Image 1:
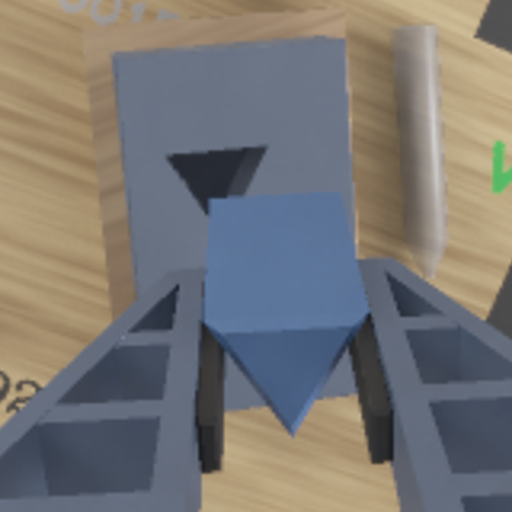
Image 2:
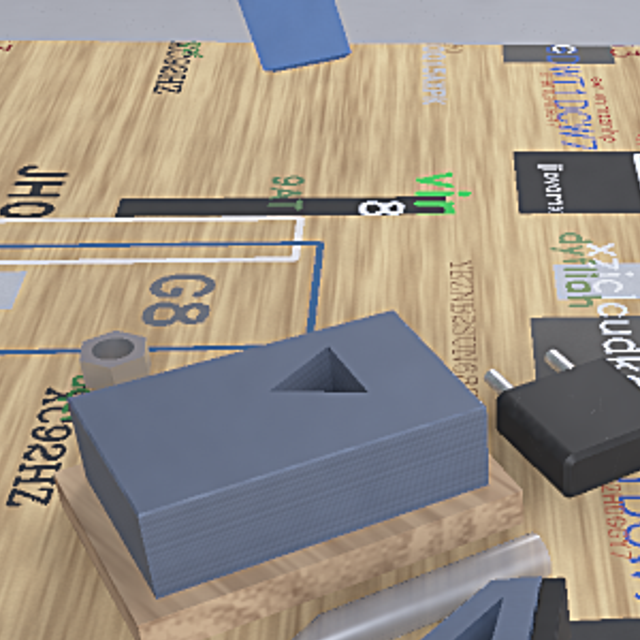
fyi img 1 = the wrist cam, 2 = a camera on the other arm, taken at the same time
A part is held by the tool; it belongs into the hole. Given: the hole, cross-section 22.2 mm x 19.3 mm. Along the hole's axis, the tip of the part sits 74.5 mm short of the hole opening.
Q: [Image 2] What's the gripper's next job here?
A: Tilt the part's back end 13 degrees to the right and 5 degrees toward the viewer, pivoting on its tip. Shift the part 5.3 mm to the left and 2.7 mm toward the viewer. Then push it straight in.
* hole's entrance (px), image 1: (218, 180)
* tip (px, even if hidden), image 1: (276, 226)
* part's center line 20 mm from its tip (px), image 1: (282, 289)
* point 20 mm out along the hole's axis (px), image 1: (231, 197)
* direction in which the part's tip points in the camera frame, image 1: [-0.02, -0.39, 0.92]
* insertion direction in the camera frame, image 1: [-0.16, -0.20, 0.97]
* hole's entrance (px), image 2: (322, 376)
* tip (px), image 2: (312, 58)
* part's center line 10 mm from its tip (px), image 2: (296, 9)
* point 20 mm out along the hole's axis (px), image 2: (313, 301)
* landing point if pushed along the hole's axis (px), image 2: (344, 367)
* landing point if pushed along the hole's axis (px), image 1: (213, 153)
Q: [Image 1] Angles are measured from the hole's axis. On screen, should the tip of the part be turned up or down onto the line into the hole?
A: down
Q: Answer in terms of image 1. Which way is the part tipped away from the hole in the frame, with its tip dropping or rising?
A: rising
